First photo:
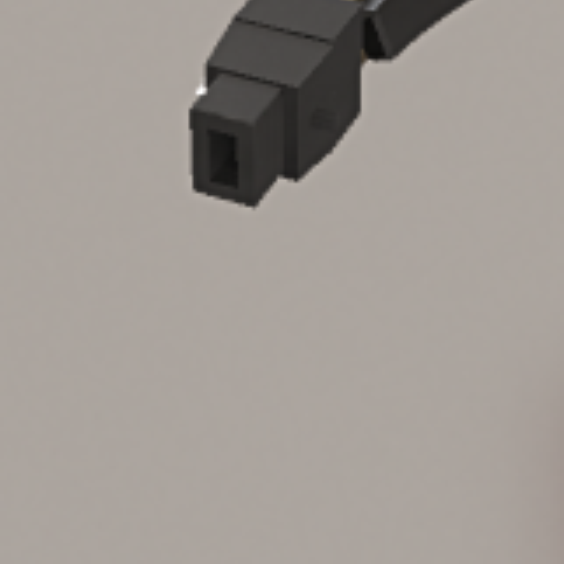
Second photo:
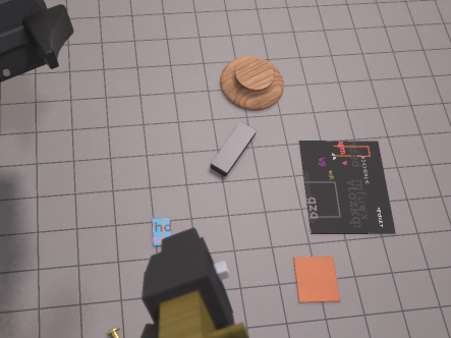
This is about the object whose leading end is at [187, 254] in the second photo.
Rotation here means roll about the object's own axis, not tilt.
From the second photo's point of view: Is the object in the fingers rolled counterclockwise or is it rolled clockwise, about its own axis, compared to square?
Counterclockwise
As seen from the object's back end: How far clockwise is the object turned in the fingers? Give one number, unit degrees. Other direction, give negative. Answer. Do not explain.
-22
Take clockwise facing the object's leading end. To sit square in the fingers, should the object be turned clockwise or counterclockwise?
Counterclockwise
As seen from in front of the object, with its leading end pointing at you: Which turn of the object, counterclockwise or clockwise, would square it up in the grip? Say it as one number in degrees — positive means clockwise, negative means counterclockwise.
-22
